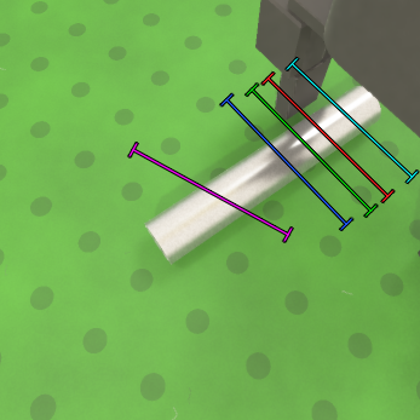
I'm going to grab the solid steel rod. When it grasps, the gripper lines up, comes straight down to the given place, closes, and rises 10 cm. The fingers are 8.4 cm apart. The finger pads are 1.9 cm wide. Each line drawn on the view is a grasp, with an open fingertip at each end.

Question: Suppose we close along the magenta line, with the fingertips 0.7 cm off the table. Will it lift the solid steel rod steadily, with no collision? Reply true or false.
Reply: true
